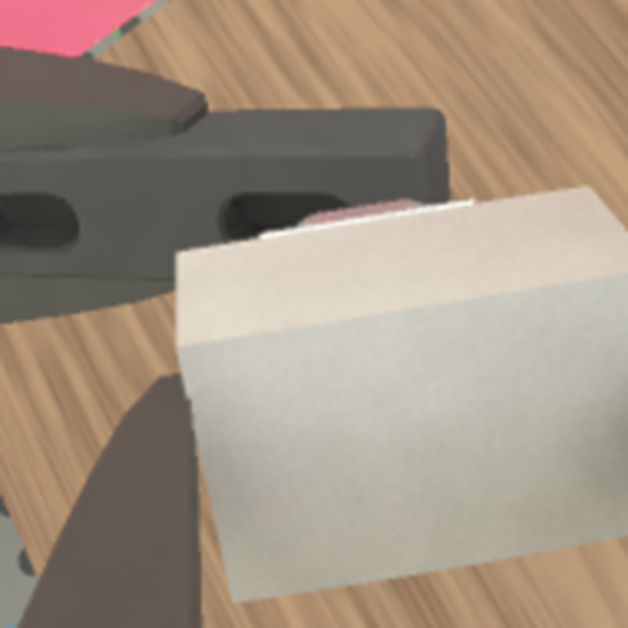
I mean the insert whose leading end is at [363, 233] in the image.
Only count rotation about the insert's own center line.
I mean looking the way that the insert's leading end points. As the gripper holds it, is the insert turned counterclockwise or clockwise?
Counterclockwise

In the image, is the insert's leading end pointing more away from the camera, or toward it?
Away
